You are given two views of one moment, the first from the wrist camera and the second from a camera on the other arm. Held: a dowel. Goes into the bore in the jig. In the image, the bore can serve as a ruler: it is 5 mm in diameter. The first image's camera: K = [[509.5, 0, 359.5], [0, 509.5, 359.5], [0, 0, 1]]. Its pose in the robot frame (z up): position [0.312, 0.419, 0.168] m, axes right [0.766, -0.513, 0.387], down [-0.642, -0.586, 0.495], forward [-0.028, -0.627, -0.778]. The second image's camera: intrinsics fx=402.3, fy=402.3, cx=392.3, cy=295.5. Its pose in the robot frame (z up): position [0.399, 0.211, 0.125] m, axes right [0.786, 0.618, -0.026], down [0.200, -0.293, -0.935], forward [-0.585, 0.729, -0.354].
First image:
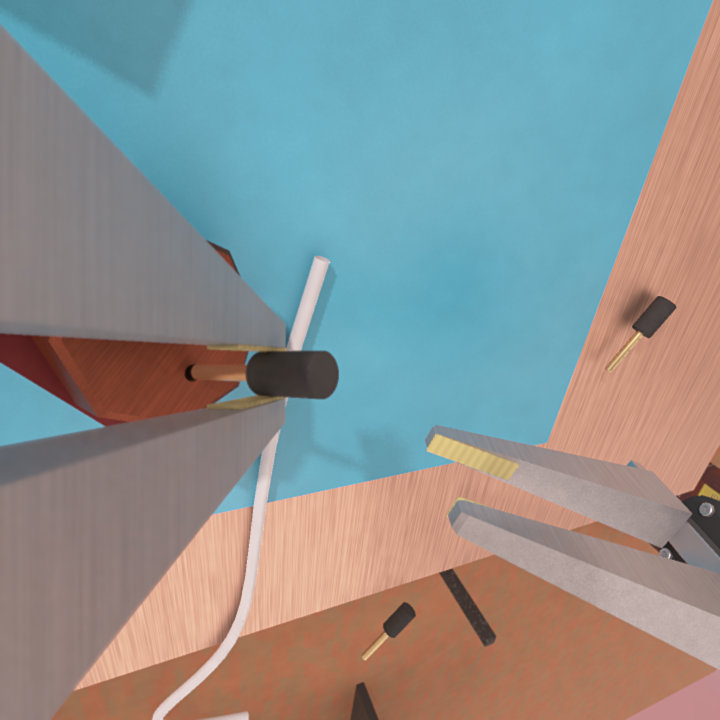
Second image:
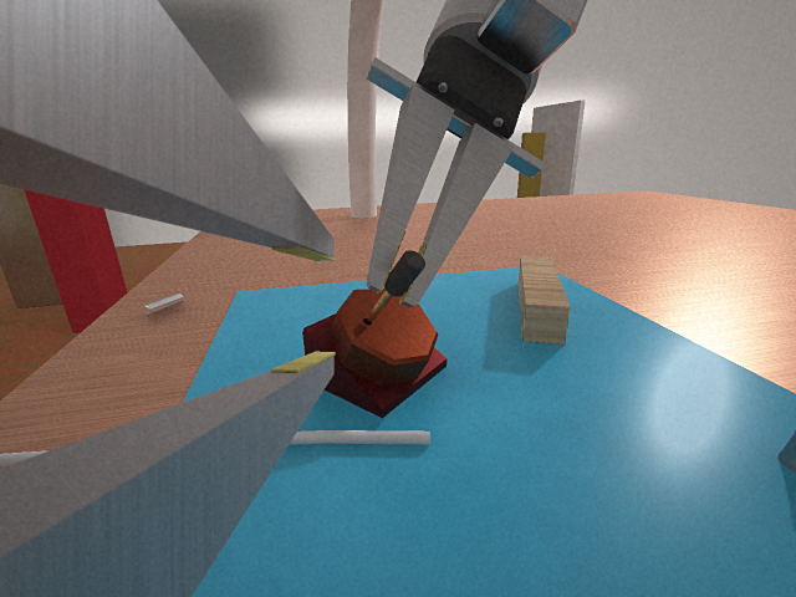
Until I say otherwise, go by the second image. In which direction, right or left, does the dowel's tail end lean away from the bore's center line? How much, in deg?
8° right

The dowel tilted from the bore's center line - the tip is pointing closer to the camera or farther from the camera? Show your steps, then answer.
If it were straight, the dowel would be seen about 49° from end-on
It's seen about 43° from end-on
Its tail end leans 49 - 43 = 6° closer to the camera, so its tip points farther from the camera
So: farther
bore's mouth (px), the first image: (192, 373)
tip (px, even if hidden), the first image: (197, 372)
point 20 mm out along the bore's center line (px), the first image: (230, 384)
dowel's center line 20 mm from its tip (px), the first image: (244, 373)
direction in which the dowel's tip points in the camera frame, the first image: [-0.80, 0.00, 0.60]
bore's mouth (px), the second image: (367, 321)
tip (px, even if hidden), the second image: (370, 318)
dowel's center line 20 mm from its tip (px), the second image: (387, 295)
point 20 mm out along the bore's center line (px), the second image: (380, 293)
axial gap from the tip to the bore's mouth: 2.5 mm
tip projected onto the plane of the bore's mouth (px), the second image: (368, 321)
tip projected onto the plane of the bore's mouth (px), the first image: (192, 370)

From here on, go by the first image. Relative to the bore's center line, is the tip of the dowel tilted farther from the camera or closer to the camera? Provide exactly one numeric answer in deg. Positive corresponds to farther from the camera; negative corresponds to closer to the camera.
-6

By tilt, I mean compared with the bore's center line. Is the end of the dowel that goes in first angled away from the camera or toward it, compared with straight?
toward
